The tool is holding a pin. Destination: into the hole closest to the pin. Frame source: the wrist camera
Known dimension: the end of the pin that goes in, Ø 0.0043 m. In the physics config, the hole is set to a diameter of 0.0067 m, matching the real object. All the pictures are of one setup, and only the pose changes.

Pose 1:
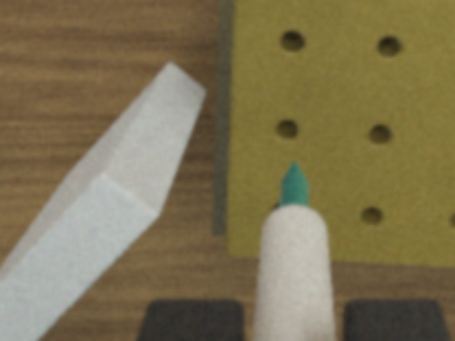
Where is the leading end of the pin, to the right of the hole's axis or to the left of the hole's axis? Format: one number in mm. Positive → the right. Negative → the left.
1

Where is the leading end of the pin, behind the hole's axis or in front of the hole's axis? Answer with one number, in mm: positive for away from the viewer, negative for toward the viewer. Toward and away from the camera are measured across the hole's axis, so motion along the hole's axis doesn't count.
0

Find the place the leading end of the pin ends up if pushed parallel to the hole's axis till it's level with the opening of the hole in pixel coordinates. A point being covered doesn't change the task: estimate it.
(294, 42)

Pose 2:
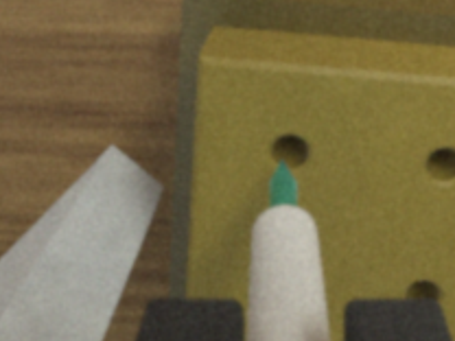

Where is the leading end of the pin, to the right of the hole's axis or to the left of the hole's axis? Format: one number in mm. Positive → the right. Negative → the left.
-1

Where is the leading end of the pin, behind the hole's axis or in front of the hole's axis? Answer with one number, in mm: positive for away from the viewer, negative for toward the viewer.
0

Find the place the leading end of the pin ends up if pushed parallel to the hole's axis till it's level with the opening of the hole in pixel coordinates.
(282, 153)
